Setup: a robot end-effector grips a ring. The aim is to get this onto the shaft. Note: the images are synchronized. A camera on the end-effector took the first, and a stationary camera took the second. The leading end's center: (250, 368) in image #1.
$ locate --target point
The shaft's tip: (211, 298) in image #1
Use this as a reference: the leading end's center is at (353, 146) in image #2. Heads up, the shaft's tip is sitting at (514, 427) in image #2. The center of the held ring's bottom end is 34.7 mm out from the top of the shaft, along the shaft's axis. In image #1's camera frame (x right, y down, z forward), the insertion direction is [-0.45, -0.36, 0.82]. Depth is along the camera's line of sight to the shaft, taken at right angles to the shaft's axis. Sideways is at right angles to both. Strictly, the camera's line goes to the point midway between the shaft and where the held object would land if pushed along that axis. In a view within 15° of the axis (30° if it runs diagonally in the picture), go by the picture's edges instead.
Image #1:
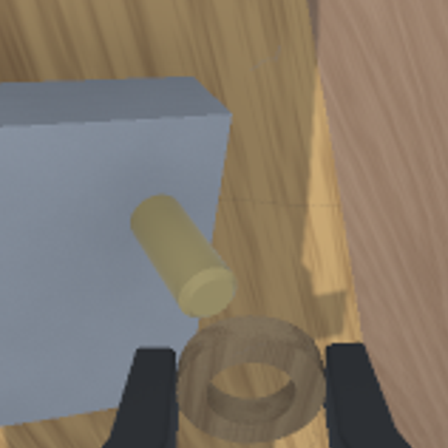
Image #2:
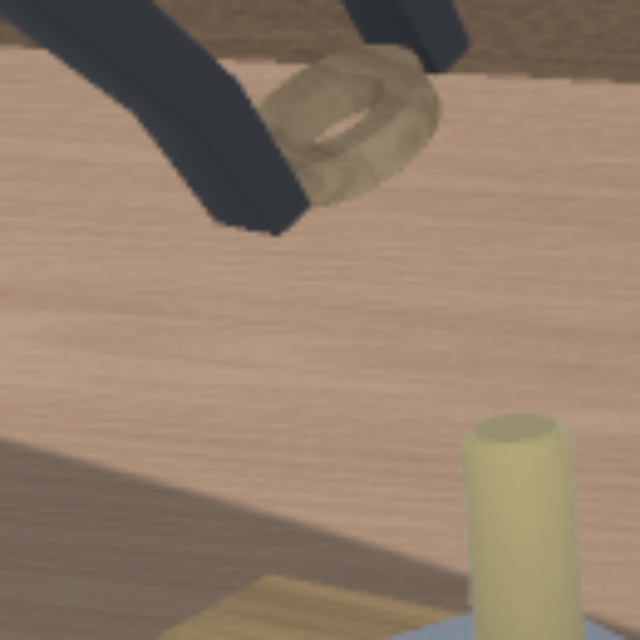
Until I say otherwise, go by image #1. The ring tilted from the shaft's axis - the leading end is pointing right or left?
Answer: Right

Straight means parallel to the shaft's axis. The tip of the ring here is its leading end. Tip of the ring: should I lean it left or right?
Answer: Left.

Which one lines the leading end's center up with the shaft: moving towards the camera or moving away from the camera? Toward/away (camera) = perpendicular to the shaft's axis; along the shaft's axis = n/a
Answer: Away

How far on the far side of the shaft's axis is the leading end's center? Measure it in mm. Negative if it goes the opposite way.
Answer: -18

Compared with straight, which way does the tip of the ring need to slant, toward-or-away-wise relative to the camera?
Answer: Toward the camera
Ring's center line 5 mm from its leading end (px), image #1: (251, 390)
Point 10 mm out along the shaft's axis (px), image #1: (232, 327)
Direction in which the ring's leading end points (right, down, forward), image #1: [-0.02, -0.34, 0.94]
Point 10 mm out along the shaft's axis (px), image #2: (509, 349)
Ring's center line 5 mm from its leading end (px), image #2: (335, 113)
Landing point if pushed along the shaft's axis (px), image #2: (375, 420)
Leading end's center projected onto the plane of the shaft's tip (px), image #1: (169, 251)

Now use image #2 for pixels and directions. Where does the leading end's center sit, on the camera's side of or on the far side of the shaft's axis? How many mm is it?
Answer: Far side, 6 mm

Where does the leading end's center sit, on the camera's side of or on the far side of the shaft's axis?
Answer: Far side
